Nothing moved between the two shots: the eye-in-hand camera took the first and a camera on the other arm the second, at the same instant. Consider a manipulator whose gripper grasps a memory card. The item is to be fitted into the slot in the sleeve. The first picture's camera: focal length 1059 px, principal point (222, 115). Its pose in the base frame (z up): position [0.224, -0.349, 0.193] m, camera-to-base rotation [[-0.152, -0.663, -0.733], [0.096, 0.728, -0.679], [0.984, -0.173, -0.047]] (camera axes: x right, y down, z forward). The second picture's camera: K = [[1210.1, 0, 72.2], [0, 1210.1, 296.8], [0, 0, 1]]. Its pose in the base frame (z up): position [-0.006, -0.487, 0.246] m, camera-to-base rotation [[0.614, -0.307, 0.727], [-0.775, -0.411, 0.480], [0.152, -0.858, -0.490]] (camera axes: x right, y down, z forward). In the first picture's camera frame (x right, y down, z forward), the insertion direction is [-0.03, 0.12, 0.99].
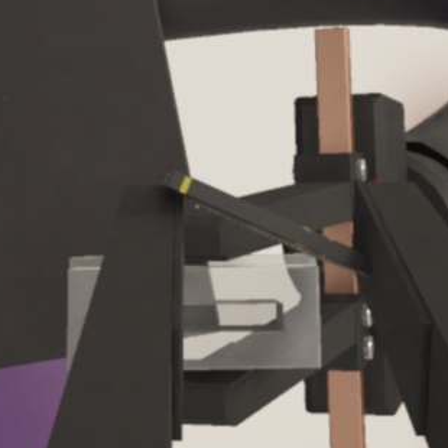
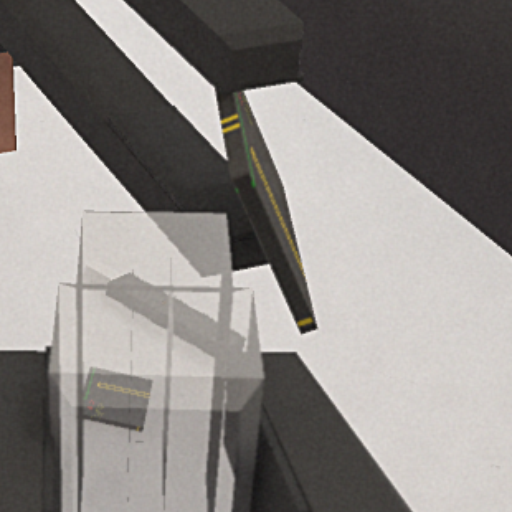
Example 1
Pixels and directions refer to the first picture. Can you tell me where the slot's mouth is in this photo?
(194, 318)

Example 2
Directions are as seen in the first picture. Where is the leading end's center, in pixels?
(242, 217)

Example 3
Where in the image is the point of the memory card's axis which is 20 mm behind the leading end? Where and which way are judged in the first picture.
(259, 220)

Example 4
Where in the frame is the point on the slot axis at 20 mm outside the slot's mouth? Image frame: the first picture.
(195, 329)

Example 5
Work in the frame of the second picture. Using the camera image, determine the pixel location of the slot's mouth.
(148, 352)

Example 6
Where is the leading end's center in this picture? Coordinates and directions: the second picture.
(276, 258)

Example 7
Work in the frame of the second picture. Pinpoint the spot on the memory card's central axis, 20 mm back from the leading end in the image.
(256, 165)

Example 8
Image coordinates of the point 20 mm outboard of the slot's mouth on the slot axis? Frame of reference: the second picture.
(148, 253)

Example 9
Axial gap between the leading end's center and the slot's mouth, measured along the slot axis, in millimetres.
9 mm

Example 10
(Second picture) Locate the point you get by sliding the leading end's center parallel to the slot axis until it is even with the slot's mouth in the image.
(283, 305)

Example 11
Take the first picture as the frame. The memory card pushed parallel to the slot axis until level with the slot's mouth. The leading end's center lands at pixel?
(239, 219)

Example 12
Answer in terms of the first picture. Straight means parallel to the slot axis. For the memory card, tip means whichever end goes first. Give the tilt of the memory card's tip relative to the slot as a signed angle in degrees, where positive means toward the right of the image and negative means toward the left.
-3°

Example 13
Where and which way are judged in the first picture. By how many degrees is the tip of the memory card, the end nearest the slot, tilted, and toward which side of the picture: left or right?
3° to the left

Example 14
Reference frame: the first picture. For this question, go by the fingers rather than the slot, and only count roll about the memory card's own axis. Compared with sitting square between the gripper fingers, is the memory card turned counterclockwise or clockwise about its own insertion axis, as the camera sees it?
Clockwise

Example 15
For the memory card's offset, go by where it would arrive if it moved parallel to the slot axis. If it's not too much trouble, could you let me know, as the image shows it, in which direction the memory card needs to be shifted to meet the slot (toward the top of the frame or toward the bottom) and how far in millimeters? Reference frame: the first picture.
Toward the bottom of the frame, 14 mm

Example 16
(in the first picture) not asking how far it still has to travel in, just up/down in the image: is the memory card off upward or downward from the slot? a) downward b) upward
b

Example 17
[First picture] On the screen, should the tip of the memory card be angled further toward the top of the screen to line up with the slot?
No

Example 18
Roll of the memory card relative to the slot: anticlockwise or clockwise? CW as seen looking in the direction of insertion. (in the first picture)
clockwise
